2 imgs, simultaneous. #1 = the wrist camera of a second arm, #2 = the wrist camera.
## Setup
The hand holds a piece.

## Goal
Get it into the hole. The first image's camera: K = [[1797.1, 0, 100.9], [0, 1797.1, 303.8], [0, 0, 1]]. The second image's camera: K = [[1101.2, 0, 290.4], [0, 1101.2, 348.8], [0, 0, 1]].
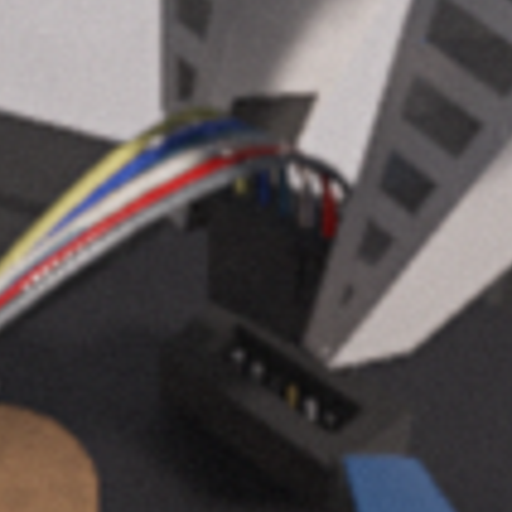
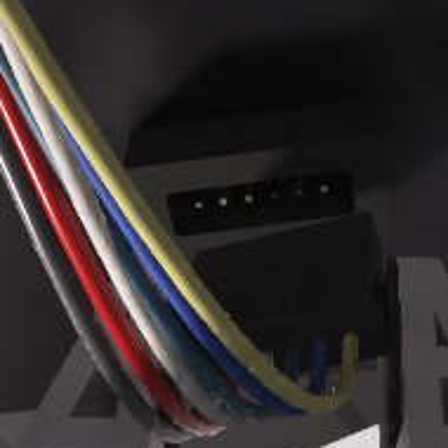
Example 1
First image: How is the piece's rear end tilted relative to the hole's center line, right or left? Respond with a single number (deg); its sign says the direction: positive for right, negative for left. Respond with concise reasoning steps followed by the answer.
Leading end at (288,324)
10 mm back along its center line: (292,269)
If it were straight, that would be at (291,264)
The difference has a component of 1.5 px right
At about 8.45 px/mm, that's 1.5 / 8.45 = 0.2 mm
Its rear end leans asin(0.2 / 10) = 1° that way, so its leading end points left
Final answer: +1
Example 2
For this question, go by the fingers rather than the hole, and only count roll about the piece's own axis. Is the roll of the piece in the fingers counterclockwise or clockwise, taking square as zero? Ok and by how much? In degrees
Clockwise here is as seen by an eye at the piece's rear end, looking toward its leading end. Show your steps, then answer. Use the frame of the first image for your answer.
Across its leading end, its midline runs from (217,286) to (361,363)
Square in the fingers, that would run from (235,273) to (342,378)
So it's rolled about 18° counterclockwise
Final answer: 18° counterclockwise
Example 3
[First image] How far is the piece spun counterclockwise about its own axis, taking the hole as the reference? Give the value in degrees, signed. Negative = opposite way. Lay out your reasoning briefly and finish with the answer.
Across its leading end, its midline runs from (217,286) to (361,363)
Matched to the hole, that would run from (226,279) to (352,371)
So it's rolled about 9° counterclockwise
Final answer: +9
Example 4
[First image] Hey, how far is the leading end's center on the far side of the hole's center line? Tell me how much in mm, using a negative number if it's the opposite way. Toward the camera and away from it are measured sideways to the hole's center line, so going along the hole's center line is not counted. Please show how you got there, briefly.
The first image: leading end at (288,324), hole at (283,376)
The second image: leading end at (288,249), hole at (261,204)
Let g be the gap along the axis, d the offset away from the first image's camera, and s the offset to the right in the first image
s ≈ 0.3 mm
In the first image it looks 6.4 mm out along the axis: 0.69 g + 0.73 d = 6.4
In the second image it looks 3.0 mm across the axis (right is positive): 0.74 d - 0.67 s = 3.0
Solving: g = 4.7 mm, d = 4.3 mm
Final answer: +4.3
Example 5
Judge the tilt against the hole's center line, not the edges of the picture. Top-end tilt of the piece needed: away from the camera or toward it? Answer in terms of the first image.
The top end needs tilting 4° away from the camera.
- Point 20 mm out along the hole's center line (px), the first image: (289,257)
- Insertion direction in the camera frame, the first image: [0.03, 0.72, 0.70]
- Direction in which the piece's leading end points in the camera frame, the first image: [0.02, 0.66, 0.75]
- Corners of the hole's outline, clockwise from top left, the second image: (164,193), (351,169), (356,214), (175,237)
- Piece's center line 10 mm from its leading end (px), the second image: (283,301)
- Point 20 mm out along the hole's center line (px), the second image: (262,312)
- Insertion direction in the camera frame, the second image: [-0.03, -0.66, 0.75]
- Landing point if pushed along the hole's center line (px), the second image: (287,225)
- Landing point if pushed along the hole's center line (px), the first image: (286,351)
